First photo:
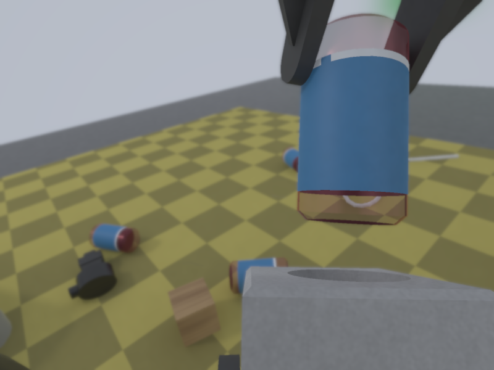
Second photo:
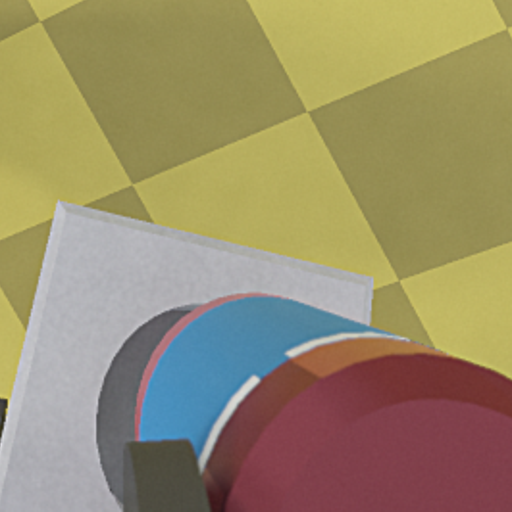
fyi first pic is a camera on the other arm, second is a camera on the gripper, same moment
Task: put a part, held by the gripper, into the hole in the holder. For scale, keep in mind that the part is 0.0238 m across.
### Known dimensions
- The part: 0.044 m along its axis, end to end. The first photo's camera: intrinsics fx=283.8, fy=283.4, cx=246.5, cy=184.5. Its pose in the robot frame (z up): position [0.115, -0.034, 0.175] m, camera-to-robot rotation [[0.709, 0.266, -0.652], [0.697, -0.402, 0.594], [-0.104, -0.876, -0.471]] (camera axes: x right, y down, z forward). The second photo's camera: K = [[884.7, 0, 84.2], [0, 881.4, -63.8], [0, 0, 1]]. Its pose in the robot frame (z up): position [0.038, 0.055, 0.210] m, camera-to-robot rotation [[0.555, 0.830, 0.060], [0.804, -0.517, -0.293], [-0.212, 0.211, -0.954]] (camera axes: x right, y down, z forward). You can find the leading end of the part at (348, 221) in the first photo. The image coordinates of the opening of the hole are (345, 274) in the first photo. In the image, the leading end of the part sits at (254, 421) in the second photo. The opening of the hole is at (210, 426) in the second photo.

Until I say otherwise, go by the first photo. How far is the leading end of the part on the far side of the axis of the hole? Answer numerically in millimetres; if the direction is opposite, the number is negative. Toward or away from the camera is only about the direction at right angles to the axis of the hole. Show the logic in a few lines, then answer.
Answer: Leading end at (348, 221), hole at (345, 274)
Gap along the axis ≈ 11.6 mm
Pushed straight in, it lands at (351, 273)
Its miss has a component of 1.0 px away from the camera
Scale that way ≈ 0.43 px/mm
Offset = 1.0 / 0.43 = 2.3 mm
Answer: 2.3

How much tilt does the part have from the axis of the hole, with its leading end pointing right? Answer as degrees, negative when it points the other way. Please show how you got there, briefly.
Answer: Leading end at (348, 221)
30 mm back along its center line: (351, 95)
If it were straight, that would be at (341, 102)
The difference has a component of 9.7 px right
At about 4.35 px/mm, that's 9.7 / 4.35 = 2.2 mm
Its rear end leans asin(2.2 / 30) = 4° that way, so its leading end points left
Answer: -4

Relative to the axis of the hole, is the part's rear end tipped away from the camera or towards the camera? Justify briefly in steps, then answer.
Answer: If it were straight, the part would be seen about 94° from end-on
It's seen about 88° from end-on
Its rear end leans 94 - 88 = 6° towards the camera, so its leading end points away from the camera
Answer: Towards
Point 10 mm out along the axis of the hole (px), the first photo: (342, 228)
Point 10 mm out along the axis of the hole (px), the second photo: (228, 434)
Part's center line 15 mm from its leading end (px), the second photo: (297, 462)
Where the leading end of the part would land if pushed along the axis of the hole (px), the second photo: (230, 414)
